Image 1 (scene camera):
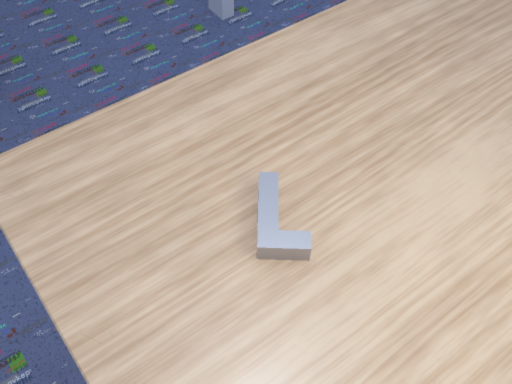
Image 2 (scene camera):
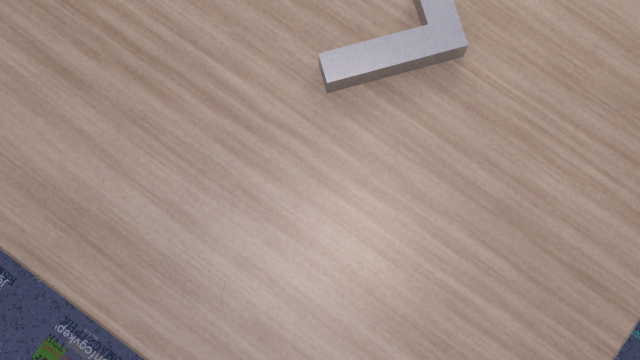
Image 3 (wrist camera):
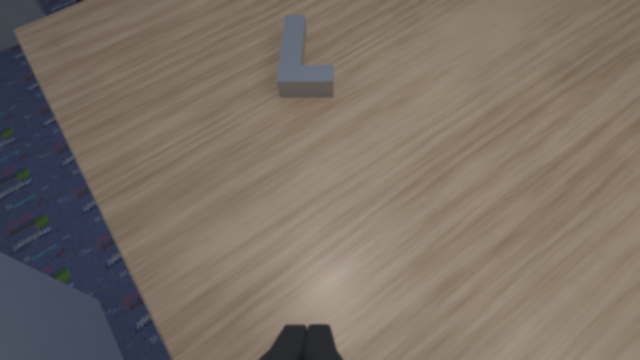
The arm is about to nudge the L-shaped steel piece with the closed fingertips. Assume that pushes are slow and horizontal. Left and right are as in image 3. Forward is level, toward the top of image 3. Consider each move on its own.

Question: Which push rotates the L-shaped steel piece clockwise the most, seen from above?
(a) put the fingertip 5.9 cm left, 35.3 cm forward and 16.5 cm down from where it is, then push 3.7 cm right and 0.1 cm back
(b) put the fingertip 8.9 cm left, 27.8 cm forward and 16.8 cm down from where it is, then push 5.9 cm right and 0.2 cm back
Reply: (a)

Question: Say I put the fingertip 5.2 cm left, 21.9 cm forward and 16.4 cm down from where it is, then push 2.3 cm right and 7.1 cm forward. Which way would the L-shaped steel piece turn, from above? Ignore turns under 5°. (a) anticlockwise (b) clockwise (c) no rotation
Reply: c

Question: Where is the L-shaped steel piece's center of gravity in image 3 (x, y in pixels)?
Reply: (298, 61)
